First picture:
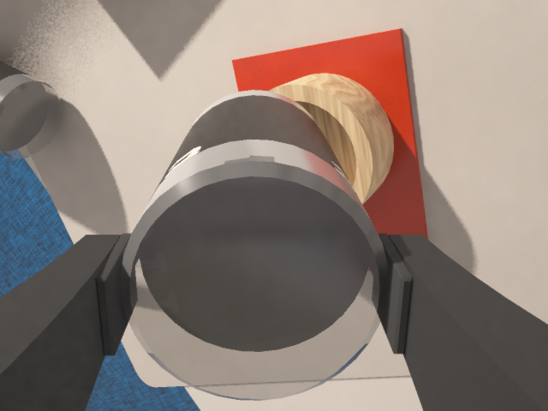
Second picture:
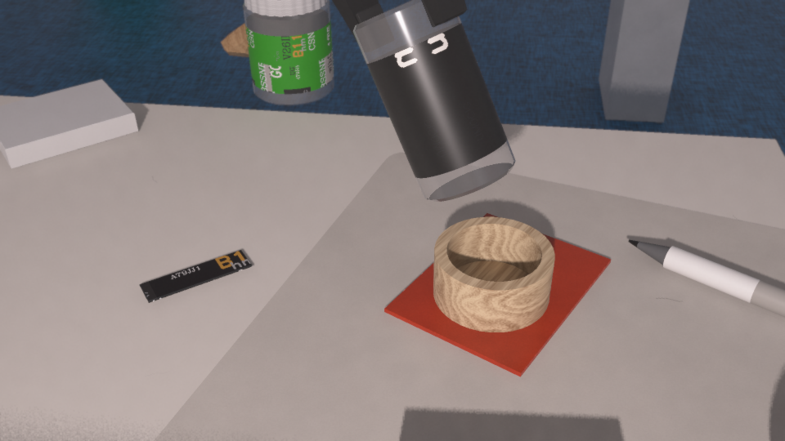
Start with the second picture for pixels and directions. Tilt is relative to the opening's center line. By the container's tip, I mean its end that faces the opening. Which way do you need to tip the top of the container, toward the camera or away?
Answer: toward
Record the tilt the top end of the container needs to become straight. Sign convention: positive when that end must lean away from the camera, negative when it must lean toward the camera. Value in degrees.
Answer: -17.5°
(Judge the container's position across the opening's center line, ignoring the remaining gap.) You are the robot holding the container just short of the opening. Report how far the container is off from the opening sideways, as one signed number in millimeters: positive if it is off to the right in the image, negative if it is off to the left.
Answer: -14 mm
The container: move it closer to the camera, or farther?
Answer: Farther
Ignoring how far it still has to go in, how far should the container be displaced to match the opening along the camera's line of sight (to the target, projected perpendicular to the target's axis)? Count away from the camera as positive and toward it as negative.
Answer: +7 mm
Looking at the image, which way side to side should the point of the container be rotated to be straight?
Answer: Left
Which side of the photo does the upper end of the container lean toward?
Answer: The left.
